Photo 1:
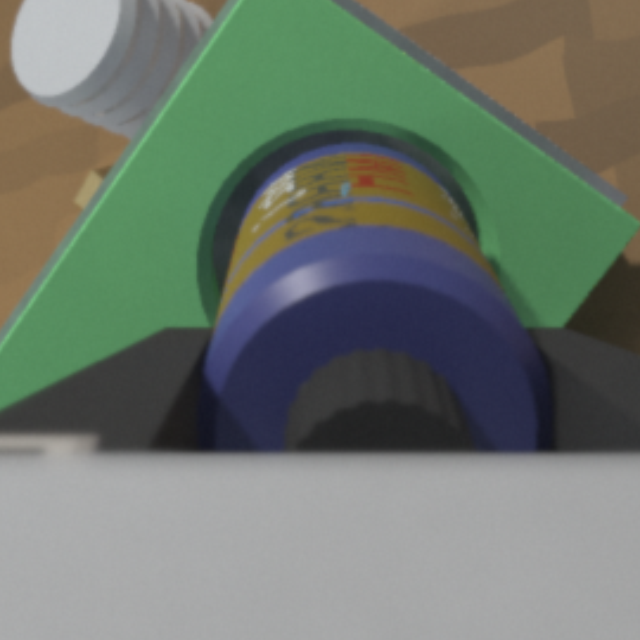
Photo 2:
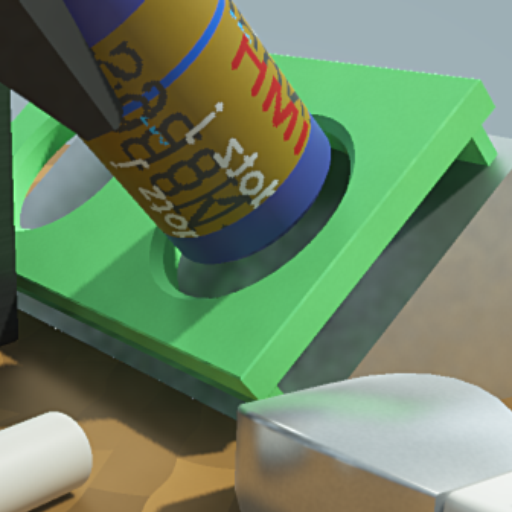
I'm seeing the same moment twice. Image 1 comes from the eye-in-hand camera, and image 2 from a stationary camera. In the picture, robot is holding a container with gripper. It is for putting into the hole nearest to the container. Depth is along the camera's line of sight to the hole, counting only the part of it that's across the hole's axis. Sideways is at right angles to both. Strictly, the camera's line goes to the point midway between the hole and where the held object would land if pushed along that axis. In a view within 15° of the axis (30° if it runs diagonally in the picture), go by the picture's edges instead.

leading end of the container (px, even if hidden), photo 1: (352, 254)
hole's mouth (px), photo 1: (348, 268)
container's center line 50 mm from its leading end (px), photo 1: (368, 381)
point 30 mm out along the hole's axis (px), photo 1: (357, 334)
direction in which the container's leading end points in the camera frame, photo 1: [0.01, -0.18, 0.98]
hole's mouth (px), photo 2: (247, 204)
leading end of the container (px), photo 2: (256, 199)
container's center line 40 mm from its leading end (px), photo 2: (131, 40)
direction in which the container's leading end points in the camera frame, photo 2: [0.55, 0.54, 0.64]
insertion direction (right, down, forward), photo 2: [0.54, 0.54, 0.65]
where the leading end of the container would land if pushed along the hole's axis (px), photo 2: (258, 202)
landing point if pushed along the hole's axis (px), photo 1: (351, 252)
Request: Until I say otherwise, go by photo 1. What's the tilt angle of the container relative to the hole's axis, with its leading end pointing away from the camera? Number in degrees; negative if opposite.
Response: -1
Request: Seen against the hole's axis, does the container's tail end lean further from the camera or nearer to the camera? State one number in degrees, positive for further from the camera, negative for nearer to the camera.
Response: 1
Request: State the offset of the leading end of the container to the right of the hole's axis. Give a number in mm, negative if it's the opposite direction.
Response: 1
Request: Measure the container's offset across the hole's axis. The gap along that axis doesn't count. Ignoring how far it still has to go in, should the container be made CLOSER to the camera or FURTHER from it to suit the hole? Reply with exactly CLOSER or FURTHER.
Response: FURTHER
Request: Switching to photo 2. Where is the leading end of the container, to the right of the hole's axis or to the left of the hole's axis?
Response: right
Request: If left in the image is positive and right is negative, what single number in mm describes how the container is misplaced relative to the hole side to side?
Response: -2 mm
